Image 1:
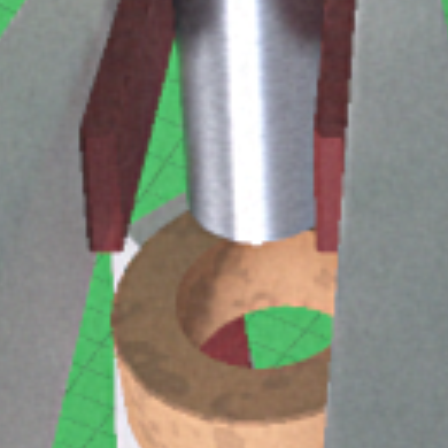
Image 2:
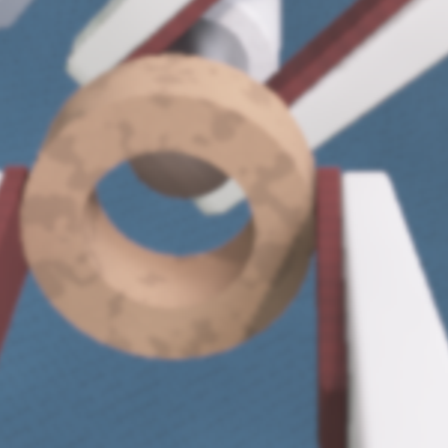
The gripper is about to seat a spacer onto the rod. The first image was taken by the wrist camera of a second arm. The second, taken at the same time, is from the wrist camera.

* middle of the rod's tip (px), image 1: [262, 190]
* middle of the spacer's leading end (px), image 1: [268, 294]
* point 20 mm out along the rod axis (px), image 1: [270, 368]
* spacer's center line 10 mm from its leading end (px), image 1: [278, 374]
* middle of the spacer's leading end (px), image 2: [177, 183]
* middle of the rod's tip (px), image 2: [183, 143]
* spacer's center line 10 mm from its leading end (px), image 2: [168, 230]
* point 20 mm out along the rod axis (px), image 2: [170, 216]
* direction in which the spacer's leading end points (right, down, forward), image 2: [0.03, -0.34, 0.94]
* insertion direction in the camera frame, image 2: [0.01, -0.27, 0.96]
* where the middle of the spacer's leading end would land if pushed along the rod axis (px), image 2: [184, 144]
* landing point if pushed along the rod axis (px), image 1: [263, 190]
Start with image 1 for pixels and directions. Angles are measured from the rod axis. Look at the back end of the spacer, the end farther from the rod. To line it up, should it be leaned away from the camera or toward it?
Toward it
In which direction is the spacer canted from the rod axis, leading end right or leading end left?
left
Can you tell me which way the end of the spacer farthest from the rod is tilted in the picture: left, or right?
Right
